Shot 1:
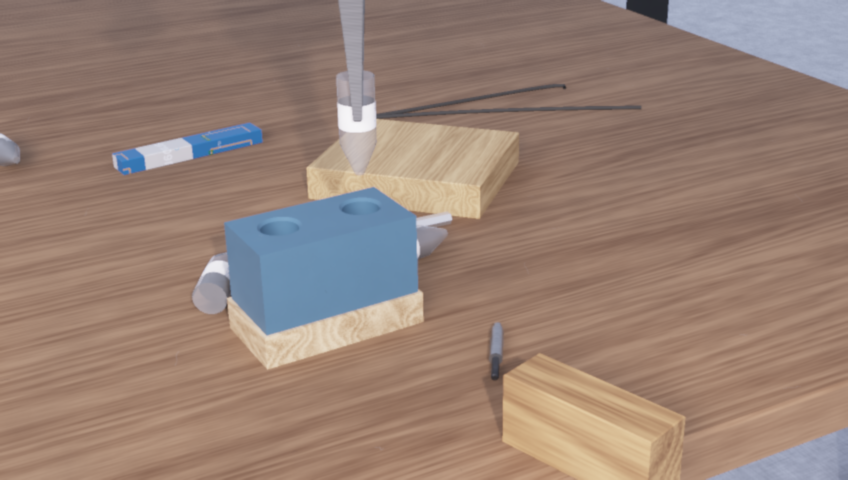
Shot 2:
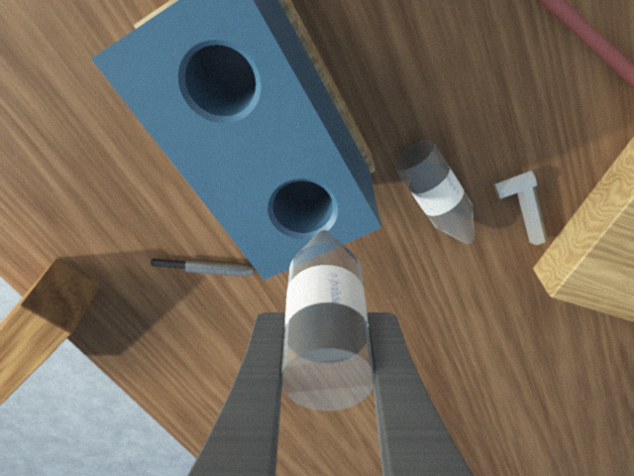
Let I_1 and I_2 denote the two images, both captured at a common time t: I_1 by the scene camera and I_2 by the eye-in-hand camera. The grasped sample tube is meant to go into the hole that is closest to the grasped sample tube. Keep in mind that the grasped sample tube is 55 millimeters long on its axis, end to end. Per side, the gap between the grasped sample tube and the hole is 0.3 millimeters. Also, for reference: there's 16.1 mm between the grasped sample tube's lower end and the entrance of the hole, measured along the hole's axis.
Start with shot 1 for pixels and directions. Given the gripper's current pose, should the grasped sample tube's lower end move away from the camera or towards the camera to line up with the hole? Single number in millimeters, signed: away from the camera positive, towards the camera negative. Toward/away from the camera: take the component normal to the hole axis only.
-7
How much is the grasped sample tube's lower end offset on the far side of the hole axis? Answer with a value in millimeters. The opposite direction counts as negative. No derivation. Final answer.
7
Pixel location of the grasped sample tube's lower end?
[359, 173]
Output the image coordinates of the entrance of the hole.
[360, 206]
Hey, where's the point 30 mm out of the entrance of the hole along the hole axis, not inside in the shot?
[358, 154]
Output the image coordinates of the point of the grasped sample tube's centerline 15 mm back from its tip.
[358, 147]
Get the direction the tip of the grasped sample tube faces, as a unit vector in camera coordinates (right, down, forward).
[0.02, 0.91, 0.42]
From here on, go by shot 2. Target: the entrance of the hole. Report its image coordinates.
[302, 210]
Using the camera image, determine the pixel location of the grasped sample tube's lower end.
[324, 236]
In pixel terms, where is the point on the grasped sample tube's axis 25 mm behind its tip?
[325, 289]
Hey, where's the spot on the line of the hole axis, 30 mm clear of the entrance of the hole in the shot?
[300, 264]
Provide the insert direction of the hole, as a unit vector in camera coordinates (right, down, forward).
[0.00, -0.56, 0.83]
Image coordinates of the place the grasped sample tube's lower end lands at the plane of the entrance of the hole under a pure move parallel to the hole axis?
[323, 210]
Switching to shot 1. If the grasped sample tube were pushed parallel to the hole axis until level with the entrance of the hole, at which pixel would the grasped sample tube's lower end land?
[360, 201]
